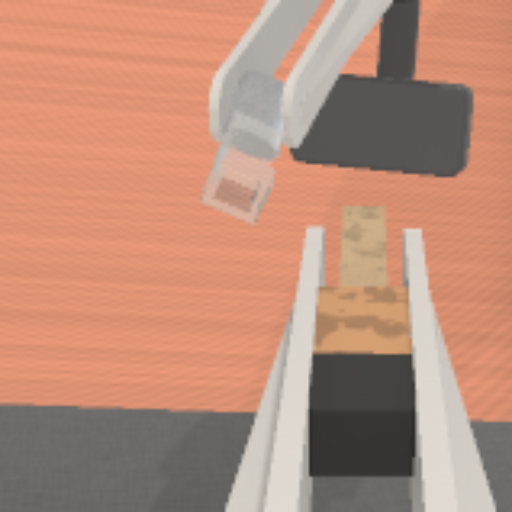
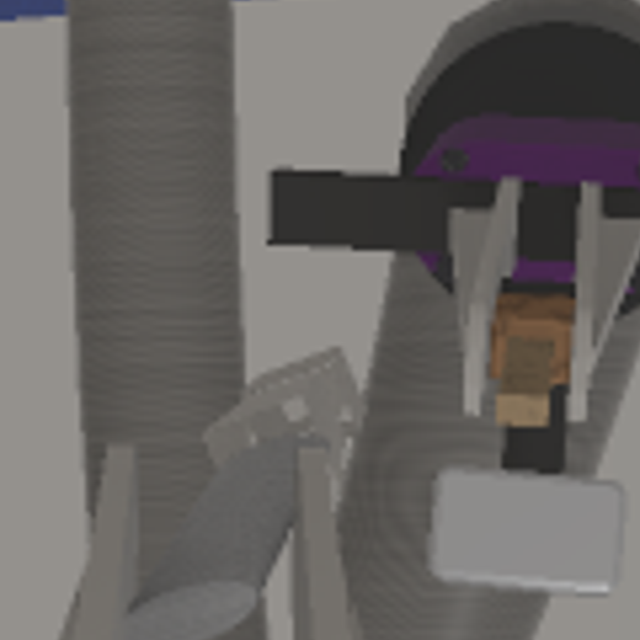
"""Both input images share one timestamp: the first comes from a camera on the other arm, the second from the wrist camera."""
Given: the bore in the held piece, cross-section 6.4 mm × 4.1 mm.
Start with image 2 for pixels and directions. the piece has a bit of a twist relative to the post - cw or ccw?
ccw
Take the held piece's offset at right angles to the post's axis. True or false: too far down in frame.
False
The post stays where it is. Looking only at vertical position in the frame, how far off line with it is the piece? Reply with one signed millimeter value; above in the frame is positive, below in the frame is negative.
+7.4 mm
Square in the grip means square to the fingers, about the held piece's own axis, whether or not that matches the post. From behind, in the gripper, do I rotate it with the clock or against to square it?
with
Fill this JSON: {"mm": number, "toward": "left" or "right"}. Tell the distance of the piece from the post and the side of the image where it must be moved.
{"mm": 21.1, "toward": "right"}
